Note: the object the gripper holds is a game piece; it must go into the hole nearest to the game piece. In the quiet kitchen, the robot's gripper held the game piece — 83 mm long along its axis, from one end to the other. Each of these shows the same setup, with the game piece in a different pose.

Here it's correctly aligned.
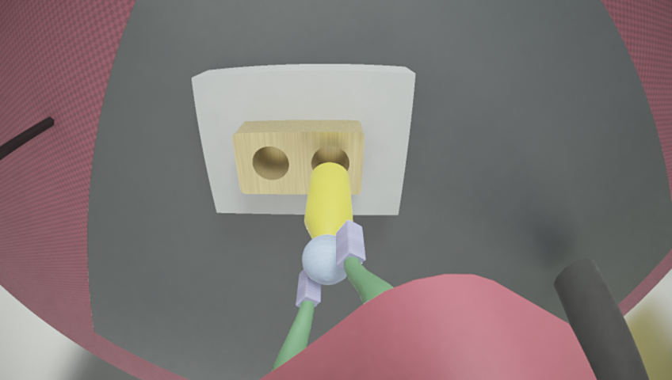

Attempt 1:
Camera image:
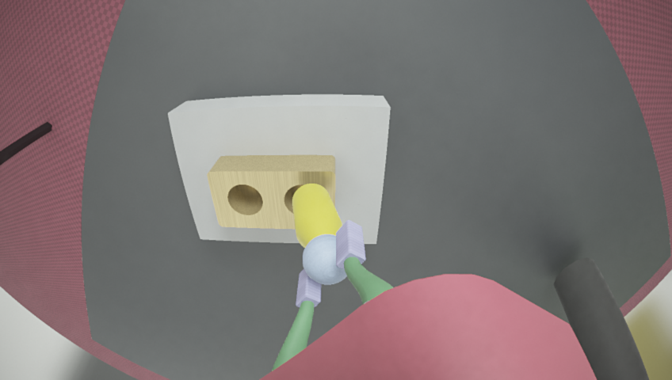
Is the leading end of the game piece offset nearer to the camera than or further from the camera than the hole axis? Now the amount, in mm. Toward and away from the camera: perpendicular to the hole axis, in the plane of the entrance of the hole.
10 mm nearer
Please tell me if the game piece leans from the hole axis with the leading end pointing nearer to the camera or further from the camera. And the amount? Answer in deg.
14° further
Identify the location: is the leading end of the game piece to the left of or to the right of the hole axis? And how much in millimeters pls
6 mm right
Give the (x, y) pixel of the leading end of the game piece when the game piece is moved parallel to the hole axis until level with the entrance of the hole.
[312, 190]
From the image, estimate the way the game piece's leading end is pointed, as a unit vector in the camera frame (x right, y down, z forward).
[-0.18, -0.33, 0.93]

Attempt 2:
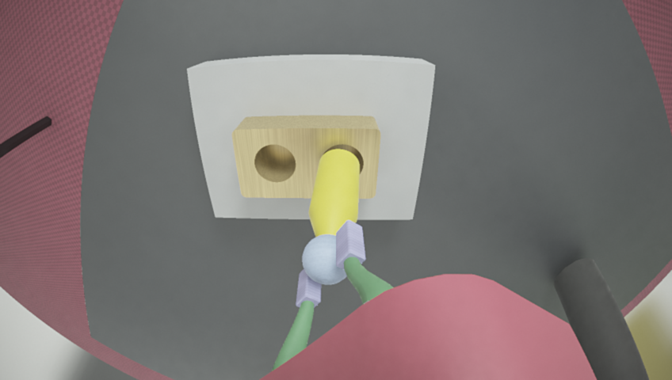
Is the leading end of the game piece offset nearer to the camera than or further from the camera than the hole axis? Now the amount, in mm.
1 mm nearer
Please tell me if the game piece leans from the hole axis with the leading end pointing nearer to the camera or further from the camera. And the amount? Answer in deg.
8° nearer
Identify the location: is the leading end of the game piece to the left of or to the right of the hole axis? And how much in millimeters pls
2 mm left
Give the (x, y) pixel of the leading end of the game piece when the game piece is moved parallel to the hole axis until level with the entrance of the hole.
[339, 163]
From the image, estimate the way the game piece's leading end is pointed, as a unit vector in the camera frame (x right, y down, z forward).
[0.08, -0.64, 0.76]

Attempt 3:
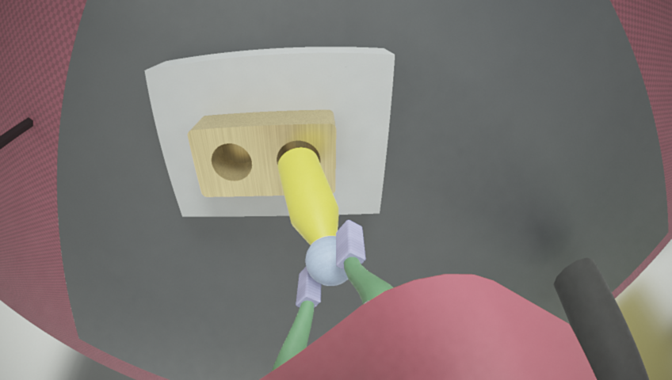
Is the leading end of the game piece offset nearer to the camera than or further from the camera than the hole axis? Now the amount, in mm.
1 mm further
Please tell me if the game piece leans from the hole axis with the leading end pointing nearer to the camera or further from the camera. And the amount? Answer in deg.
8° nearer
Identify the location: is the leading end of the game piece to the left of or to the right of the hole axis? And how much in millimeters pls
0 mm
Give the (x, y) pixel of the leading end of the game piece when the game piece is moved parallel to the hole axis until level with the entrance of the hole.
[298, 161]
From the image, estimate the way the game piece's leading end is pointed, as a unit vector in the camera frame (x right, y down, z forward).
[-0.29, -0.66, 0.69]

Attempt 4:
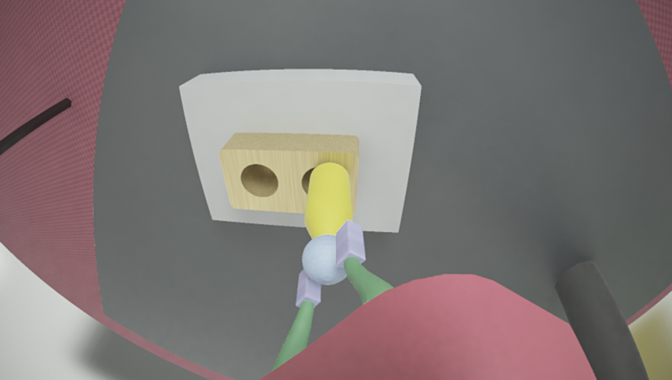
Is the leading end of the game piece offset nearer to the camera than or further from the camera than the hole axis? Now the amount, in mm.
6 mm nearer
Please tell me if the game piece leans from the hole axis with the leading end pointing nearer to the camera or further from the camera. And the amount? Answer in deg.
5° further
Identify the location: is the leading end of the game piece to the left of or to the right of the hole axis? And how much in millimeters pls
5 mm right
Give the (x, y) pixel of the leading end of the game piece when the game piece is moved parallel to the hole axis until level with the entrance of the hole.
[330, 178]
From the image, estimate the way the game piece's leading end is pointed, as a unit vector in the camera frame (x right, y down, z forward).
[0.00, -0.52, 0.85]

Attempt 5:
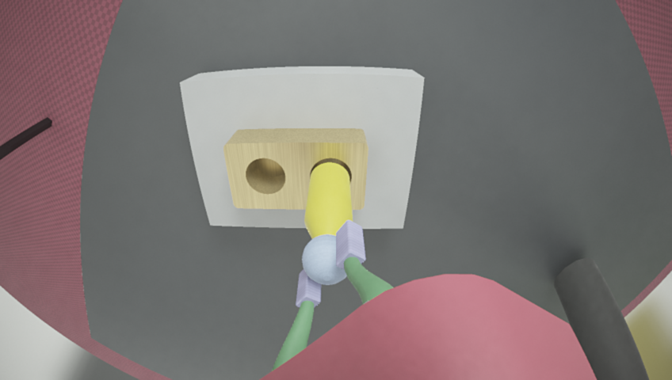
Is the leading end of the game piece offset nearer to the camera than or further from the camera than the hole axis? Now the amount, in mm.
1 mm further
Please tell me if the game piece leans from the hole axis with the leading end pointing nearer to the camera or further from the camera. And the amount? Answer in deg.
0°
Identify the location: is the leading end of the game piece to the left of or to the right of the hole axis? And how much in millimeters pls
1 mm left
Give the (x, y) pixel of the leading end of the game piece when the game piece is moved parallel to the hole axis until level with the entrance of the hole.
[329, 178]
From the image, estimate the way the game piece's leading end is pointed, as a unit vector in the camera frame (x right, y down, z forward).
[0.00, -0.52, 0.85]

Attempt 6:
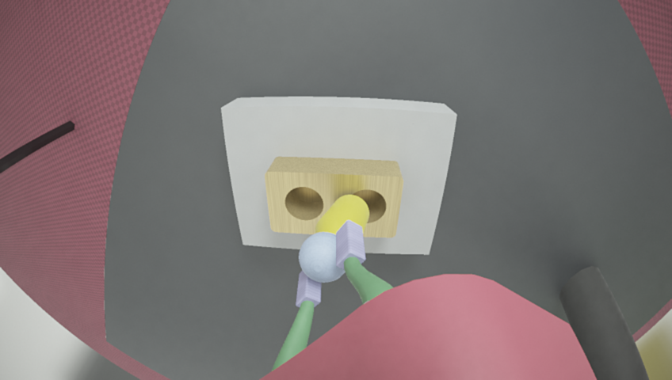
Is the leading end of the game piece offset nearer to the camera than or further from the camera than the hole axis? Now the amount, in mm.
1 mm further
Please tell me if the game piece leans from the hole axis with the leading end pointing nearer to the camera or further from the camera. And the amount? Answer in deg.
17° further
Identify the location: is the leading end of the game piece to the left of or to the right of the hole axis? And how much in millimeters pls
11 mm left
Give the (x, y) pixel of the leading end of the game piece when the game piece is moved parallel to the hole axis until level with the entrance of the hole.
[350, 207]
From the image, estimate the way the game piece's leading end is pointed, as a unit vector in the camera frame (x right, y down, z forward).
[0.21, -0.20, 0.96]

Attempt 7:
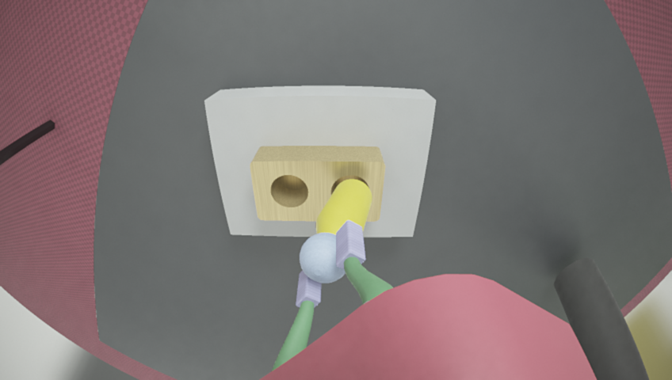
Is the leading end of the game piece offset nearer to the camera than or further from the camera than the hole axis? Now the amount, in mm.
5 mm nearer
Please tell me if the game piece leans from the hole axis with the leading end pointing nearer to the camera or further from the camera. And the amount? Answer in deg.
11° further
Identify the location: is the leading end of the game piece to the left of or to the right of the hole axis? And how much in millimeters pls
2 mm right
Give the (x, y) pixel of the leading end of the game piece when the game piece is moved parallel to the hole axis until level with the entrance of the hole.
[352, 185]
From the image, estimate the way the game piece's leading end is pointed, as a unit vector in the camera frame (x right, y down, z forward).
[0.23, -0.36, 0.91]
